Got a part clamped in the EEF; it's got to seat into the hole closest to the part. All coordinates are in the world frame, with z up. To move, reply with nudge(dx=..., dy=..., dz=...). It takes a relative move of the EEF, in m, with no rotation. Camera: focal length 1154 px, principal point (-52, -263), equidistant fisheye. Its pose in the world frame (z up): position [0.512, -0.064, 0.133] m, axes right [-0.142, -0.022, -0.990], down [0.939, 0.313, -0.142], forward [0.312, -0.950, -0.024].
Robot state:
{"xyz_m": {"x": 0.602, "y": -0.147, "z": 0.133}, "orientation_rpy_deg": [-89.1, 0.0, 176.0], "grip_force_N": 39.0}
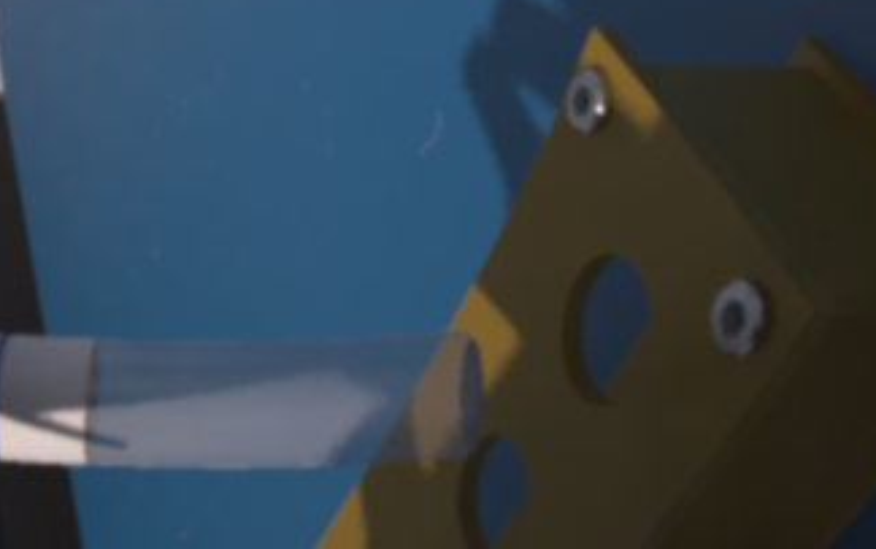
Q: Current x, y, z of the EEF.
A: {"x": 0.602, "y": -0.147, "z": 0.133}
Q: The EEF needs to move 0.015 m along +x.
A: nudge(dx=0.015, dy=0.000, dz=0.000)
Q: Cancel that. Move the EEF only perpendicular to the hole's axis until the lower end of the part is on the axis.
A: nudge(dx=-0.005, dy=-0.003, dz=0.000)
